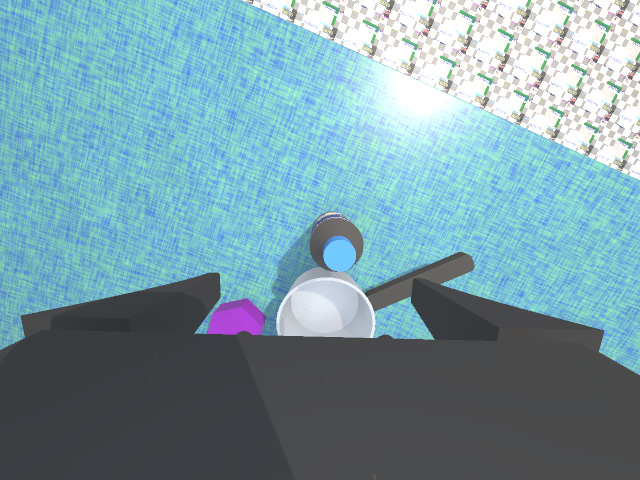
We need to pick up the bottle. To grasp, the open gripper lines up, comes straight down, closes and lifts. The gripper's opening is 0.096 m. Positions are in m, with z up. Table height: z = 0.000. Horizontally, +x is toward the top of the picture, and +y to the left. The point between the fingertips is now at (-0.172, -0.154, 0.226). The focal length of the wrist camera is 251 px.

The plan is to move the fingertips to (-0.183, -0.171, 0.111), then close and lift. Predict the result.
It's held firmly, and lifts cleanly.

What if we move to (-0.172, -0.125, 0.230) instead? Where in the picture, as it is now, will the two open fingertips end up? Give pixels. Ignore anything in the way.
(157, 287) and (356, 293)

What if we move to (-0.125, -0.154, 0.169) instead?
(247, 188) and (386, 193)
